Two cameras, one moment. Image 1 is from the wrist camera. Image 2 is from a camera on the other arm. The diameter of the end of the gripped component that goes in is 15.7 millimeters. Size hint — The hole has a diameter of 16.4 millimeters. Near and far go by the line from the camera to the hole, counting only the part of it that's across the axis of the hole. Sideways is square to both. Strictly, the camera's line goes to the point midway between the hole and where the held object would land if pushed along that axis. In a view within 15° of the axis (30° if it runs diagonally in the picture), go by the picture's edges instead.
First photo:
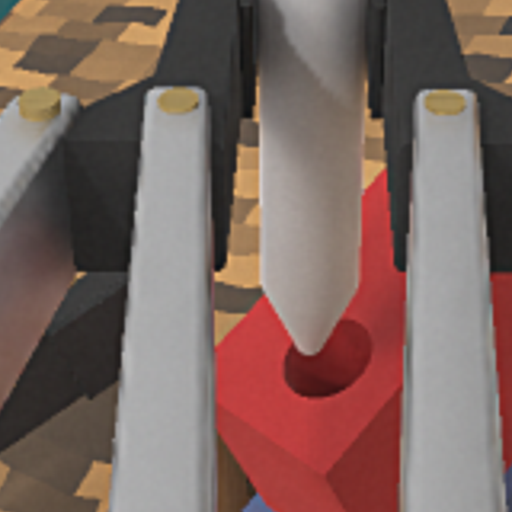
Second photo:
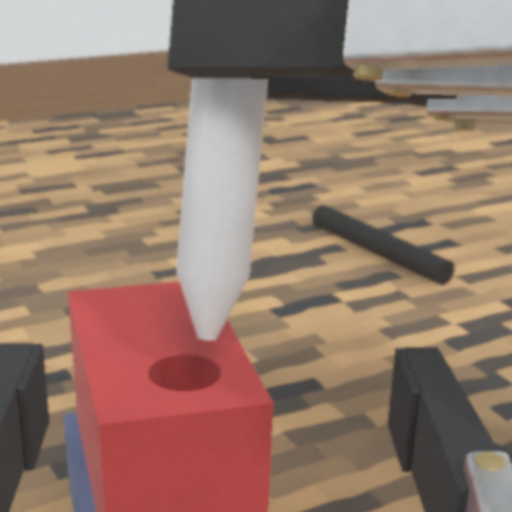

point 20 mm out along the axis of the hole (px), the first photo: (285, 280)
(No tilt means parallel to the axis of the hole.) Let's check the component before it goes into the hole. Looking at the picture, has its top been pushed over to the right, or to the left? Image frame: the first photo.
Right
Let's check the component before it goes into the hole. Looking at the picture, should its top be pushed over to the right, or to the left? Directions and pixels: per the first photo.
Left
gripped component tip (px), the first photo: (309, 346)
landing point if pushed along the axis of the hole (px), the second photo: (206, 378)
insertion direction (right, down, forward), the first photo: [0.33, 0.78, 0.53]
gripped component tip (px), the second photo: (207, 338)
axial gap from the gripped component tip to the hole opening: 1.0 cm
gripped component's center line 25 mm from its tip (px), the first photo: (310, 223)
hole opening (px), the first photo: (327, 357)
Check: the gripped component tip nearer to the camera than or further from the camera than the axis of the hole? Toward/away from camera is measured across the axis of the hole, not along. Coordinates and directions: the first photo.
nearer
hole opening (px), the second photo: (184, 372)
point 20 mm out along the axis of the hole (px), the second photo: (184, 290)
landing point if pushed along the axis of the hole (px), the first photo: (330, 382)
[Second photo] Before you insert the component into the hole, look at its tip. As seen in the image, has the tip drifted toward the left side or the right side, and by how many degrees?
The left side, 5 degrees
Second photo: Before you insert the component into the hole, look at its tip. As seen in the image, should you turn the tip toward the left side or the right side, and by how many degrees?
The right side, 5 degrees
